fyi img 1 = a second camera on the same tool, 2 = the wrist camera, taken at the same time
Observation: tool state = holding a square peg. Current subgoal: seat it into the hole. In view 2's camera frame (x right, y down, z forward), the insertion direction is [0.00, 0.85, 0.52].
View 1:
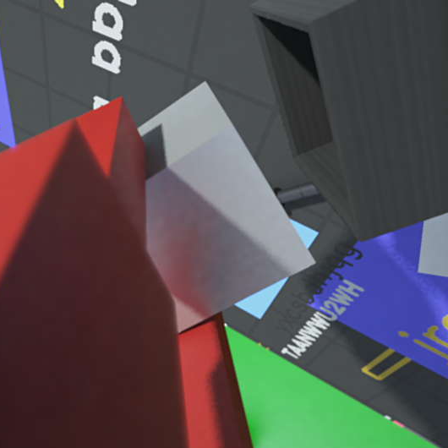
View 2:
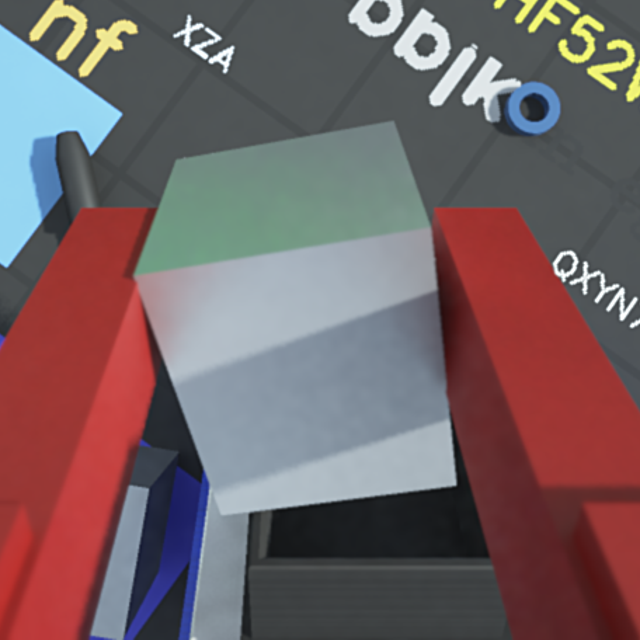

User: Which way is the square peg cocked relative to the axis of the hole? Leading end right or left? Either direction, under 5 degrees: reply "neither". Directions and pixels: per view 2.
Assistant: Right

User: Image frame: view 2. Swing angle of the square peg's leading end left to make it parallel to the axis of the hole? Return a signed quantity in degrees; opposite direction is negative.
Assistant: +11

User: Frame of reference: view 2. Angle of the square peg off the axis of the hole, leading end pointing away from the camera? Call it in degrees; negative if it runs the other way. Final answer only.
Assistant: +2
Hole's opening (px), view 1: (298, 113)
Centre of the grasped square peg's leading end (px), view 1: (256, 164)
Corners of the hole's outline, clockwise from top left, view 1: (254, 17), (307, 37), (351, 225), (293, 156)
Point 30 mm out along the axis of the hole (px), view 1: (167, 169)
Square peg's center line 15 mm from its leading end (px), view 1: (199, 199)
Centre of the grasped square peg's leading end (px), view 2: (331, 417)
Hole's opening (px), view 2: (371, 465)
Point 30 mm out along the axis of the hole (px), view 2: (382, 329)
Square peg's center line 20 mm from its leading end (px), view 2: (311, 323)
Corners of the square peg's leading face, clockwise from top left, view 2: (237, 365), (419, 338), (456, 485), (221, 515)
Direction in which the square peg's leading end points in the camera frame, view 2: [0.19, 0.84, 0.52]
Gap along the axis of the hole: 11.4 mm
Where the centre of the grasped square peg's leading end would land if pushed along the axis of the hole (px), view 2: (329, 464)
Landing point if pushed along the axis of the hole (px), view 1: (306, 144)
